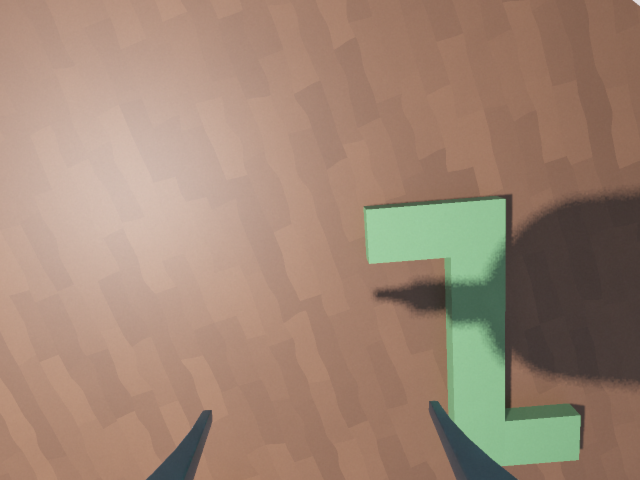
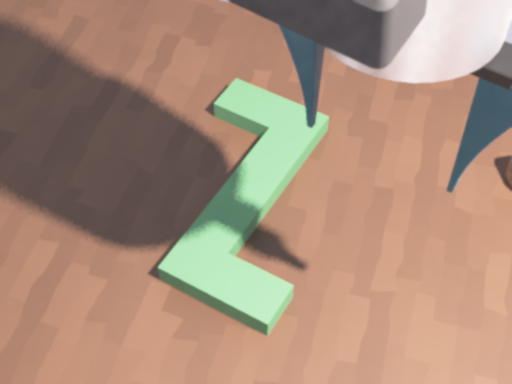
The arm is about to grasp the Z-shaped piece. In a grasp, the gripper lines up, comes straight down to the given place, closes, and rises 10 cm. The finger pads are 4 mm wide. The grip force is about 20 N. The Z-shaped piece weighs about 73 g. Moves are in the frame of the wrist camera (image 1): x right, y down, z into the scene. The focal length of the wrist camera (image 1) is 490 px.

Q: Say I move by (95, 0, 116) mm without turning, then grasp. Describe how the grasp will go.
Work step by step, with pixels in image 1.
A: Open fingertips: (434, 337) and (556, 333)
Their height above the table: 6 mm
Way in: clear.
The fingers overlap it by 6 mm from their tips.
Width at the pads: 27 mm
Once gripped, the pads press on it head-on.
Weight: about 73 g
Center of mass: (475, 337), 2 mm horizontally from the middle of where it's gripped
The pads can hold that.
Answer: It's held firmly, and lifts cleanly.
